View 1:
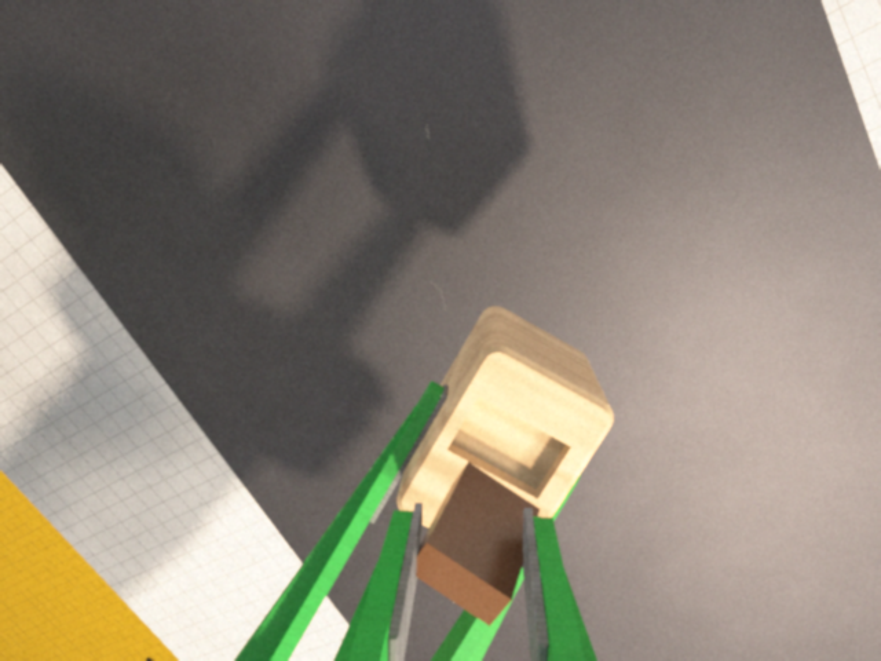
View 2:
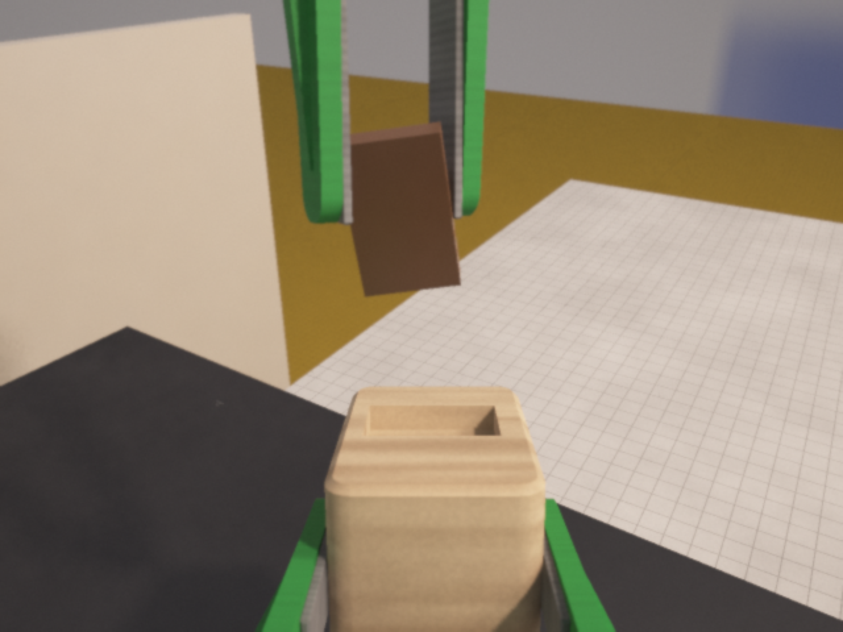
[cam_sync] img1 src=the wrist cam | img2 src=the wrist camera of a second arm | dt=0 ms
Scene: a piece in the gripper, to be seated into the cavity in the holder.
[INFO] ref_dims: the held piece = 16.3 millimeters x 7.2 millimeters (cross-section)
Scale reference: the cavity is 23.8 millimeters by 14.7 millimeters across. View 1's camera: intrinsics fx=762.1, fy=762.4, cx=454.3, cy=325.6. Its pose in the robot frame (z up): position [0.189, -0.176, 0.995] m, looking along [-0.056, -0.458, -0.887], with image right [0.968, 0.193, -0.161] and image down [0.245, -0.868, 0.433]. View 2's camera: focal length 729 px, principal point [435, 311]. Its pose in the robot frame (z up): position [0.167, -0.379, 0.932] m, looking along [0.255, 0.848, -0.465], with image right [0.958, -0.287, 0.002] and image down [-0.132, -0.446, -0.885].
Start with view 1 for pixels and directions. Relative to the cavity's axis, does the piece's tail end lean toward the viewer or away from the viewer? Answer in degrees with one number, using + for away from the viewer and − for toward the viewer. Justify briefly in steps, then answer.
Tip at [494, 497]
20 mm back along its center line: [467, 563]
If it were straight, that would be at [496, 551]
The difference has a component of 13.6 px away from the viewer
At about 5.41 px/mm, that's 13.6 / 5.41 = 2.5 mm
Its tail end leans asin(2.5 / 20) = 7° that way, so its tip points toward the viewer
Answer: 7
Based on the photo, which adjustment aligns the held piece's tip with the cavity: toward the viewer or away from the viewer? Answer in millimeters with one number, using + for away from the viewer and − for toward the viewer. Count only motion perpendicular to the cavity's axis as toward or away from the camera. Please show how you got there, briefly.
View 1: tip at [494, 497], cavity at [508, 448]
View 2: tip at [413, 282], cavity at [431, 419]
Let g be the gap along the axis, d the offset away from view 1's camera, and s the offset to the right in view 1
s ≈ -3.4 mm
In view 1 it looks 9.1 mm out along the axis: 0.38 g + 0.93 d + 0.02 s = 9.1
In view 2 it looks 23.3 mm out along the axis: 0.93 g - 0.31 d + 0.2 s = 23.3
Solving: g = 25.6 mm, d = -0.6 mm
Answer: 0.6
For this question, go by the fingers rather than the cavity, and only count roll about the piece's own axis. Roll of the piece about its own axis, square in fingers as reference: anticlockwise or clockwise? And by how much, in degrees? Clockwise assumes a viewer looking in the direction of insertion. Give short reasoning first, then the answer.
Across its tip, its midline runs from [459, 473] to [530, 521]
Square in the fingers, that would run from [454, 490] to [536, 505]
So it's rolled about 28° clockwise
Answer: 28° clockwise
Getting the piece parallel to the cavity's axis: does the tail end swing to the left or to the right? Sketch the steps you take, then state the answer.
Tip at [494, 497]
20 mm back along its center line: [467, 563]
If it were straight, that would be at [496, 551]
The difference has a component of 29.3 px to the left
At about 5.97 px/mm, that's 29.3 / 5.97 = 4.9 mm
Its tail end leans asin(4.9 / 20) = 14° that way, so its tip points to the right
Answer: Right
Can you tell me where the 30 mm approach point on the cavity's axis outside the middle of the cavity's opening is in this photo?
[513, 510]
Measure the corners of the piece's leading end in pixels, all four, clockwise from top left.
[468, 461], [540, 509], [520, 533], [450, 486]
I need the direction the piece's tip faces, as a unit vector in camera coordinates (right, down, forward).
[0.28, -0.35, 0.89]
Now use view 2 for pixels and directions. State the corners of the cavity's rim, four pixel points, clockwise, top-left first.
[369, 405], [494, 405], [501, 435], [362, 435]
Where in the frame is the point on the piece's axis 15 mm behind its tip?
[399, 199]
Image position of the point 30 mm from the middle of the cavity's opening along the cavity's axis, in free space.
[431, 255]
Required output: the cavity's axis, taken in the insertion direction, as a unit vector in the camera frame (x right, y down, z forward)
[0.00, 0.97, 0.23]
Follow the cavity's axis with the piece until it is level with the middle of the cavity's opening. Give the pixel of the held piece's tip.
[414, 422]
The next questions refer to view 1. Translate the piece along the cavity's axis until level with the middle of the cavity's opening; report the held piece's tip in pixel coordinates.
[493, 446]
